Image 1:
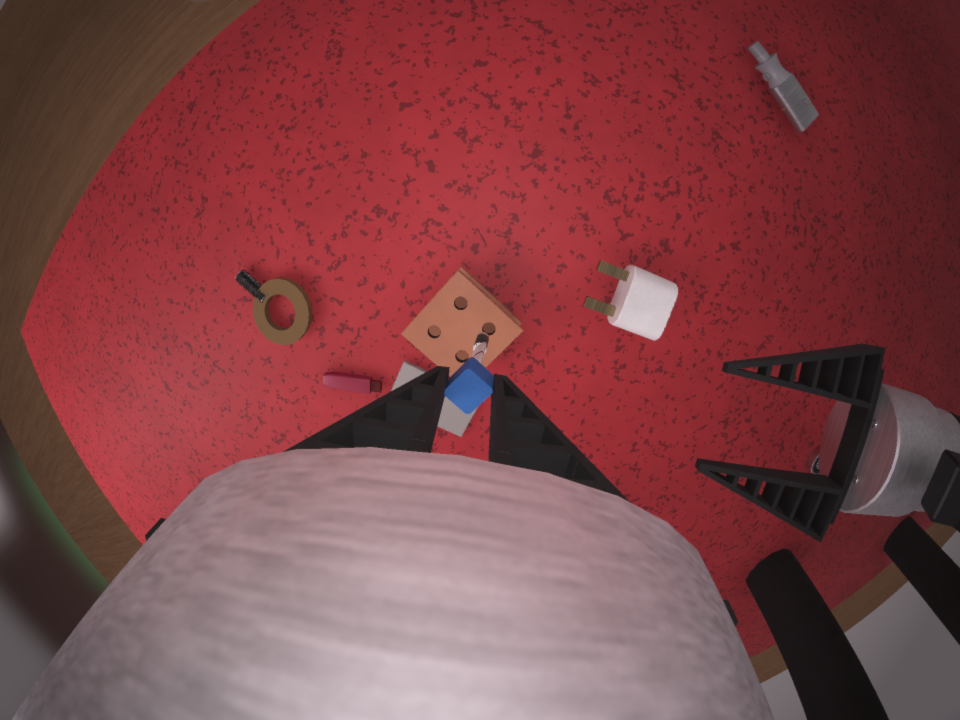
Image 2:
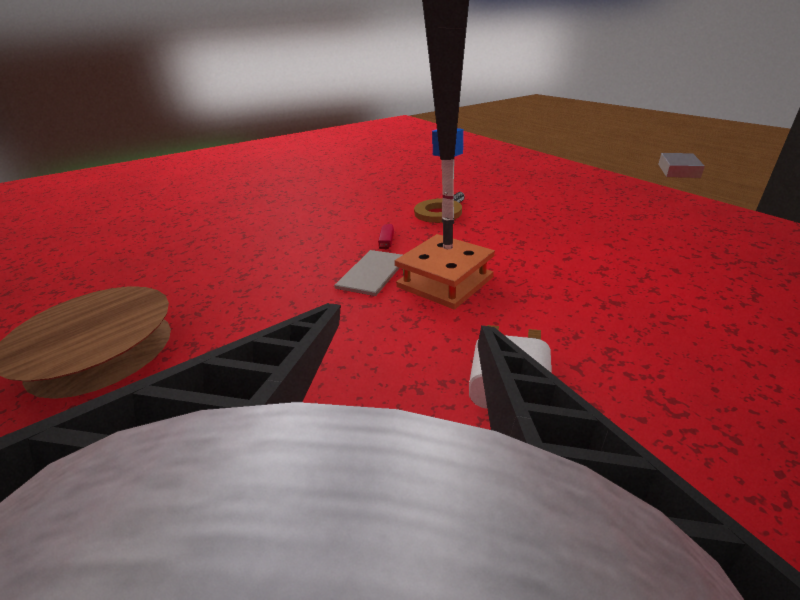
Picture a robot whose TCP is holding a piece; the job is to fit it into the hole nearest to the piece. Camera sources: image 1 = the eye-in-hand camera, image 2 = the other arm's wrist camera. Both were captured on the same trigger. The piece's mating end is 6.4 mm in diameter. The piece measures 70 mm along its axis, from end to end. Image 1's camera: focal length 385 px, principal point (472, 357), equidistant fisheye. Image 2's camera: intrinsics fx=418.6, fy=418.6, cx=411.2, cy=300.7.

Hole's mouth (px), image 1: (488, 329)
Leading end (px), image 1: (482, 337)
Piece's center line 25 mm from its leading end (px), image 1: (478, 352)
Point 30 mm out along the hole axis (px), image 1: (487, 345)
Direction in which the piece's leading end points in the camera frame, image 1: [0.10, -0.32, 0.94]
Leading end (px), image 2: (448, 247)
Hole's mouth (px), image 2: (451, 265)
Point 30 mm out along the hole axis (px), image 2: (451, 222)
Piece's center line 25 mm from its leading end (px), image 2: (447, 209)
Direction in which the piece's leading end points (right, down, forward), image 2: [0.05, 0.85, 0.52]
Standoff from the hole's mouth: 0.012 m
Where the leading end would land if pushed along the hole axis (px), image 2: (448, 263)
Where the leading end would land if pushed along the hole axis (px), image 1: (483, 331)
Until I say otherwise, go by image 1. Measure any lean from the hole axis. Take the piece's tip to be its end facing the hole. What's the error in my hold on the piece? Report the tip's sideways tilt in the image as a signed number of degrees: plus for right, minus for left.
2°
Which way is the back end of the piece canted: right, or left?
It's canted left.
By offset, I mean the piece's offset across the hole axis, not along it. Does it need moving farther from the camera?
No.
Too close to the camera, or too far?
Too far.
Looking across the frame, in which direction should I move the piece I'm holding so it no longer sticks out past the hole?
To the right.
